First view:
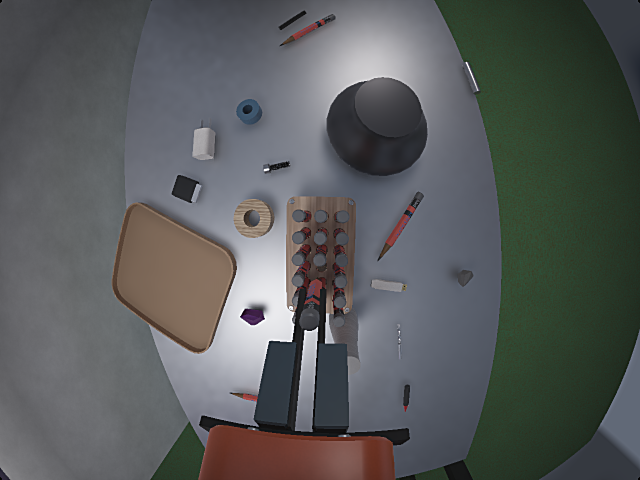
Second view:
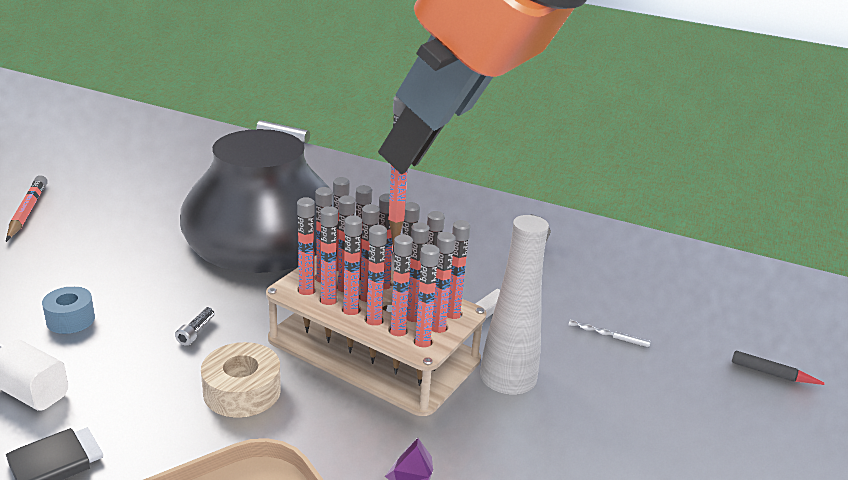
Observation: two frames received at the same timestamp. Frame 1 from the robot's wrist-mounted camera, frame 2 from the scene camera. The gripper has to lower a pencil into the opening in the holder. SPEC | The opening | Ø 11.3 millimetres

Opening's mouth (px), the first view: (321, 266)
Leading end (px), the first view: (317, 278)
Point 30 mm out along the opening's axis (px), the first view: (320, 272)
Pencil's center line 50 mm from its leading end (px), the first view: (314, 294)
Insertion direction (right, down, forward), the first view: [0.04, -0.09, 1.00]
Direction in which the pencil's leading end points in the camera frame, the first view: [0.04, -0.09, 1.00]
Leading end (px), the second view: (394, 253)
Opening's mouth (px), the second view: (390, 306)
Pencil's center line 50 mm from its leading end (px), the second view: (398, 178)
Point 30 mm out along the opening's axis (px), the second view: (392, 265)
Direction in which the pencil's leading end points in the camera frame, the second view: [-0.06, 0.86, 0.51]
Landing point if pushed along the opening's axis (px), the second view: (391, 309)
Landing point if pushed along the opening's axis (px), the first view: (319, 268)
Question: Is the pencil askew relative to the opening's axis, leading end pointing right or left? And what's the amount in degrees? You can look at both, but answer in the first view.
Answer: 0°
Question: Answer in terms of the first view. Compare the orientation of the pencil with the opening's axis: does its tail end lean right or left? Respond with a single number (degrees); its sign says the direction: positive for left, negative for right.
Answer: 0
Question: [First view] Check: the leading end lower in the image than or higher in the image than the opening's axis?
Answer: Lower
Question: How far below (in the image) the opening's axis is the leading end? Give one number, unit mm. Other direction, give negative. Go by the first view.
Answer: +2.4
